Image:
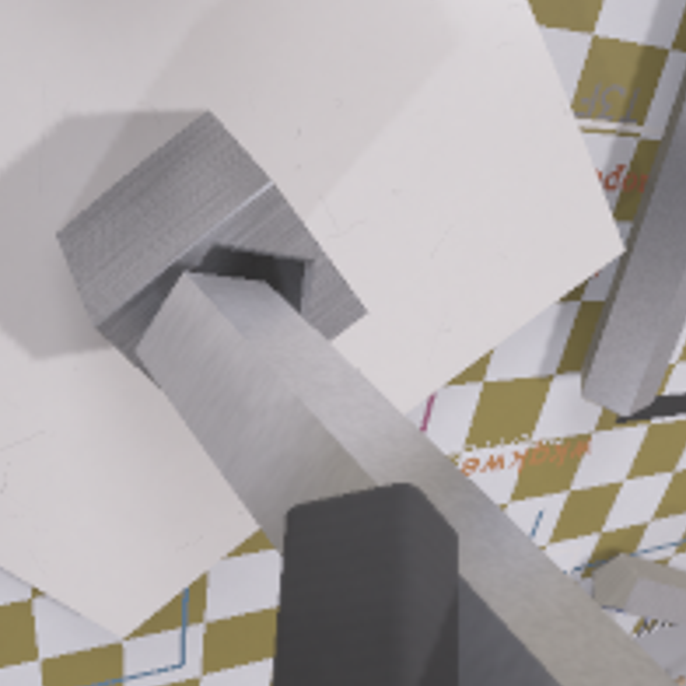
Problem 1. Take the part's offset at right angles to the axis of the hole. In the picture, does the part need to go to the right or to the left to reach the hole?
It needs to go to the right.
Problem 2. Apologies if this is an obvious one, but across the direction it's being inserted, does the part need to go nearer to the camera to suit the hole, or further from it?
further
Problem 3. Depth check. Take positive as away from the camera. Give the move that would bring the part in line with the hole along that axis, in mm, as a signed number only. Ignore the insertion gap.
+4.2
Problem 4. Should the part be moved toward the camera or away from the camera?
away from the camera
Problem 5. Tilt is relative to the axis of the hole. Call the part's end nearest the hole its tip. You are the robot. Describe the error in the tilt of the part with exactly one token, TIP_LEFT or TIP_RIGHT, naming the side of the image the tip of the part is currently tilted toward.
TIP_LEFT
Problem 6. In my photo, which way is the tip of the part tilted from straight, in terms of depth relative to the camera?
Away from the camera
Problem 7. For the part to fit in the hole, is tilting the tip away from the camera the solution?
No
